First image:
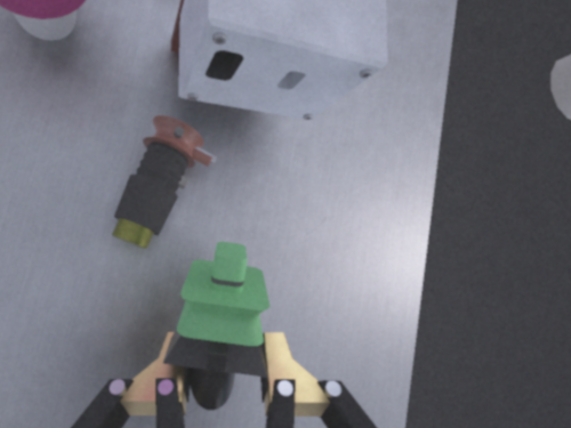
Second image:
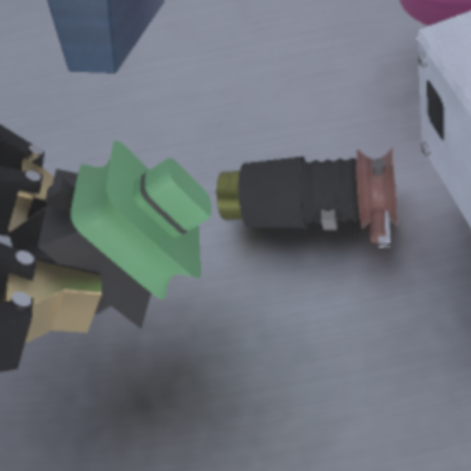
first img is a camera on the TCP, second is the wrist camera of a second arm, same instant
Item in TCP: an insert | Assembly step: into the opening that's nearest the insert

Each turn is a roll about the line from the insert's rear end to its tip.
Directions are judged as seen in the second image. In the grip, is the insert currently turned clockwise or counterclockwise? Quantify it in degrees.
1° clockwise
